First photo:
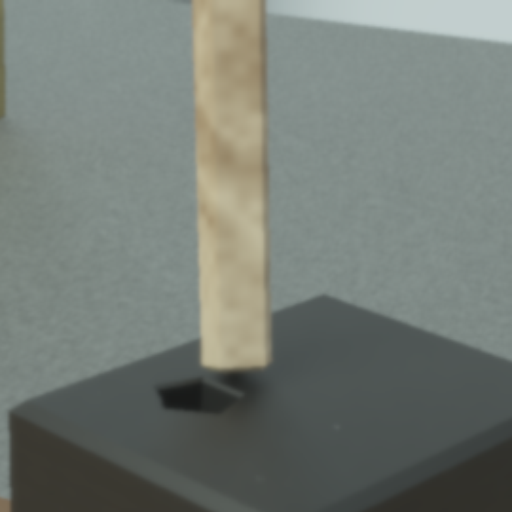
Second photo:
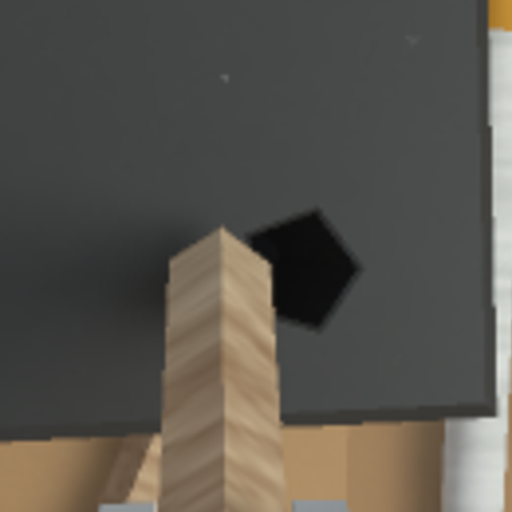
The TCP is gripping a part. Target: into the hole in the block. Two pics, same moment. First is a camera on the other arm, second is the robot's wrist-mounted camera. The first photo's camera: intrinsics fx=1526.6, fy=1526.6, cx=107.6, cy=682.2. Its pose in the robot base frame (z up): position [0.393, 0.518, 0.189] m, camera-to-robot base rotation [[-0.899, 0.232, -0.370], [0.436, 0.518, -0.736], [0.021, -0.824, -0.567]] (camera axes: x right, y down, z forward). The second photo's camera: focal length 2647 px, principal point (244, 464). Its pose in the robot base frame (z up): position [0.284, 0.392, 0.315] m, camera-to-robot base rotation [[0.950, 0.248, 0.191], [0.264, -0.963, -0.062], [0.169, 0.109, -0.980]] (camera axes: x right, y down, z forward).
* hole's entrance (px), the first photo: (196, 395)
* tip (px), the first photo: (238, 369)
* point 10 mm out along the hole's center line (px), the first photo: (202, 299)
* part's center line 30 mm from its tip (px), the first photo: (232, 54)
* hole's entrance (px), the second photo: (299, 270)
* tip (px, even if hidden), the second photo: (218, 275)
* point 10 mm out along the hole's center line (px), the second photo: (327, 276)
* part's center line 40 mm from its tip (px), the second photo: (221, 488)
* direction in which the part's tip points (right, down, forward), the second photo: [-0.01, -0.38, 0.93]
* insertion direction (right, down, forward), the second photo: [-0.17, -0.11, 0.98]
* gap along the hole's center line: 0.001 m
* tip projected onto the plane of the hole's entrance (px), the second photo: (216, 275)
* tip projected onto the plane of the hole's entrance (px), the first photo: (238, 379)

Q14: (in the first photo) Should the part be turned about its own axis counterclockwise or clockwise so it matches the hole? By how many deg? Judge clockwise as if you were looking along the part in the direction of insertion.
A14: clockwise, 15 deg

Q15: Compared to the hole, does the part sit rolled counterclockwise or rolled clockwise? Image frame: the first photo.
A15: counterclockwise

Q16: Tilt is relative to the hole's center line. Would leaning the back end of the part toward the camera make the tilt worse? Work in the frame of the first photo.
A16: No

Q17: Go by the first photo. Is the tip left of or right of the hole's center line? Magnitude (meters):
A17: right, 0.004 m

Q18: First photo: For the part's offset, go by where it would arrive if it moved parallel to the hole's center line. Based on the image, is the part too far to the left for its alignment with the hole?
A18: No

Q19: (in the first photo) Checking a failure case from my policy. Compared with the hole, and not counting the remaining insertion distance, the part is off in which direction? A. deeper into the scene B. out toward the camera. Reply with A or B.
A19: A

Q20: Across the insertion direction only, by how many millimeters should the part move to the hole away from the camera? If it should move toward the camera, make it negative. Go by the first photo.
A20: -5 mm

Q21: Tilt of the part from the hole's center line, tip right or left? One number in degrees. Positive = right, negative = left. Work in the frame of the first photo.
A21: 5

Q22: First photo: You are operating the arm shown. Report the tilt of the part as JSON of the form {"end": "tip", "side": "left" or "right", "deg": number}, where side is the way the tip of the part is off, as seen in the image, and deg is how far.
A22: {"end": "tip", "side": "right", "deg": 5}
